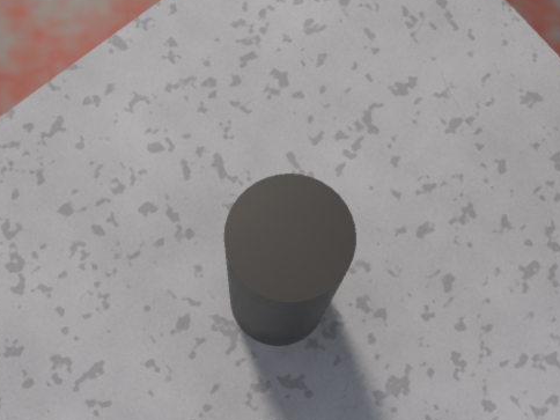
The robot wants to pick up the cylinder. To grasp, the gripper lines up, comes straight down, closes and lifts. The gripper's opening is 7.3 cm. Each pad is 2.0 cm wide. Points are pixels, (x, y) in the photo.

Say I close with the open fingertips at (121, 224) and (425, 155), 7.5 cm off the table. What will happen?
It's held firmly, and lifts cleanly.
